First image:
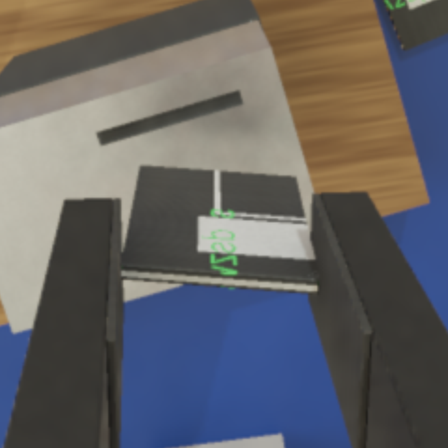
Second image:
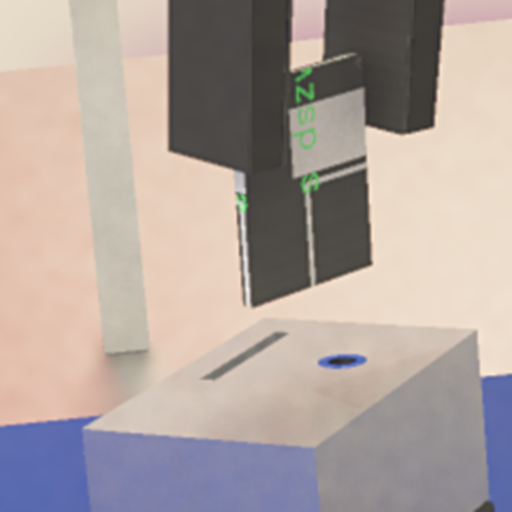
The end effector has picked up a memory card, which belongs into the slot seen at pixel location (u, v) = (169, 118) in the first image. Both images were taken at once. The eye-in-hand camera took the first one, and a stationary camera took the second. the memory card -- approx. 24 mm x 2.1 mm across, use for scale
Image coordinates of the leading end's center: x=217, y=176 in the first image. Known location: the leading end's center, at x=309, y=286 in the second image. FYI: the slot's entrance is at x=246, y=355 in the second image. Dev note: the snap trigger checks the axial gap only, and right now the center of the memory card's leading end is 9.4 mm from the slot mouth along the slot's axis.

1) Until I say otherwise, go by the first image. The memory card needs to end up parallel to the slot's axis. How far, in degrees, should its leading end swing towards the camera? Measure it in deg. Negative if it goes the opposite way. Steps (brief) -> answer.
If it were straight, the memory card would be seen about 19° from end-on
It's seen about 23° from end-on
Its rear end leans 23 - 19 = 4° away from the camera, so its leading end points towards the camera
Answer: -4
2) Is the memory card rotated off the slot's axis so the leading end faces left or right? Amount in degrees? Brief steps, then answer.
Leading end at x=217, y=176
30 mm back along its center line: x=218, y=271
If it were straight, that would be at x=227, y=258
The difference has a component of 9.0 px left
At about 8.18 px/mm, that's 9.0 / 8.18 = 1.1 mm
Its rear end leans asin(1.1 / 30) = 2° that way, so its leading end points right
Answer: 2 deg right
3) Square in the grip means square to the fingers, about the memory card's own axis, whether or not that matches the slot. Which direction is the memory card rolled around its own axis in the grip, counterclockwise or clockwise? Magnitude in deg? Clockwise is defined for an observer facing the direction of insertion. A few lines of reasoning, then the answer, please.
Across its leading end, its midline runs from x=139, y=170 to x=295, y=182
Square in the fingers, that would run from x=139, y=176 to x=295, y=176
So it's rolled about 4° clockwise
Answer: 4 deg clockwise
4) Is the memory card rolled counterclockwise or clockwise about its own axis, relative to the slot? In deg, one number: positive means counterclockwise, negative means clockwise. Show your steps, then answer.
Across its leading end, its midline runs from x=139, y=170 to x=295, y=182
Matched to the slot, that would run from x=143, y=196 to x=293, y=155
So it's rolled about 21° clockwise
Answer: -21
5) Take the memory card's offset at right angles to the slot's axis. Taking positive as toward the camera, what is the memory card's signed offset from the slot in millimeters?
-6.9 mm
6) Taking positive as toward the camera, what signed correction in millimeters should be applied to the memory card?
+6.9 mm
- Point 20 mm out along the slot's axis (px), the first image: x=168, y=156
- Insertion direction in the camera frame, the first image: [0.01, -0.15, 0.99]
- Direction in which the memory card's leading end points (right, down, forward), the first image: [0.04, -0.21, 0.98]
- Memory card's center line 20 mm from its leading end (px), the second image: x=300, y=152
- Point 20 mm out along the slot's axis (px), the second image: x=234, y=221
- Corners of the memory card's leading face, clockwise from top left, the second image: x=242, y=306, x=362, y=263, x=373, y=266, x=253, y=309
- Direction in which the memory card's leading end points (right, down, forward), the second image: [0.08, 0.96, 0.27]
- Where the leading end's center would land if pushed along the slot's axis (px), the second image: x=314, y=348
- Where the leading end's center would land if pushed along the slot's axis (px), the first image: x=215, y=157
